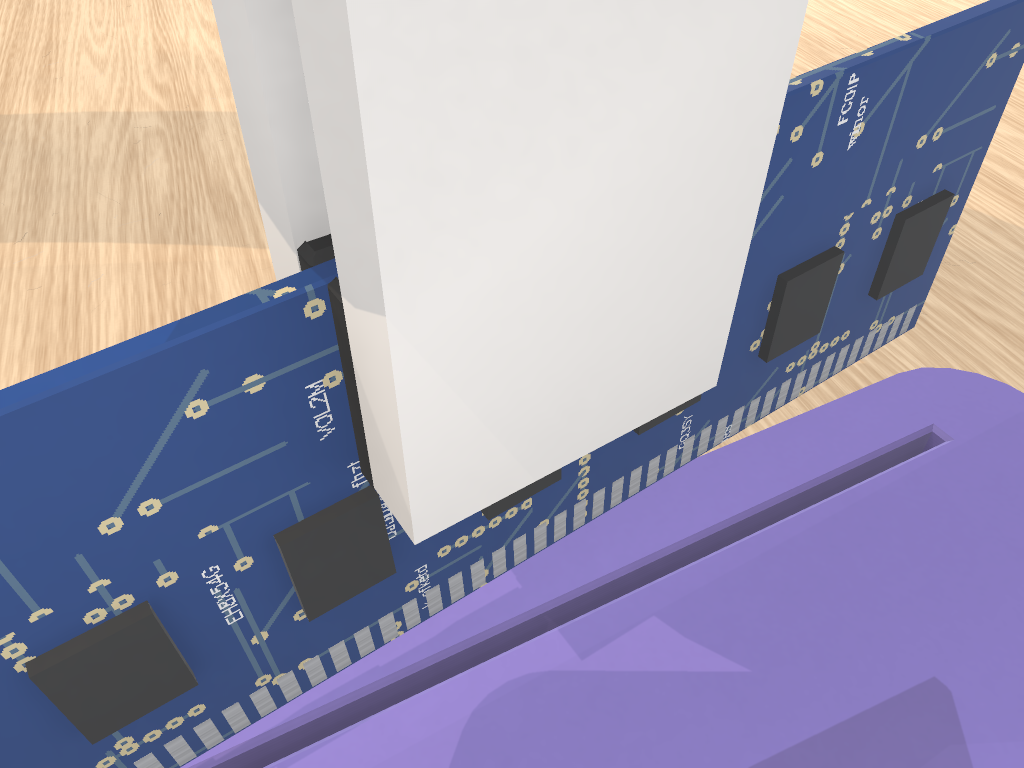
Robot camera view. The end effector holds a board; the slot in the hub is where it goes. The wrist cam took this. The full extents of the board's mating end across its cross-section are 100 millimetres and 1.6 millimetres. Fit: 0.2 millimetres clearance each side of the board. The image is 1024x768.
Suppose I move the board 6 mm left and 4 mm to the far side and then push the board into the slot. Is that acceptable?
No. That move goes the wrong way. Tilt the board's tail end 3° right and 5° to the far side, pivoting on its bottom. Turn it 5° clockwise, as seen from its tail end. Shift the board 6 mm right and 4 mm to the far side. Then slide it straight in.
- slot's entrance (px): [576, 604]
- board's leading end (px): [515, 558]
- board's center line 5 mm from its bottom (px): [513, 522]
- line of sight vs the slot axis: 35°
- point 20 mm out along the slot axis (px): [596, 455]
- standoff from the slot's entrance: 11 mm
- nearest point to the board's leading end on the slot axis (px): [586, 532]
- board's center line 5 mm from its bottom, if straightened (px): [517, 518]
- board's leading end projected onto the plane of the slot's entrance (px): [511, 629]
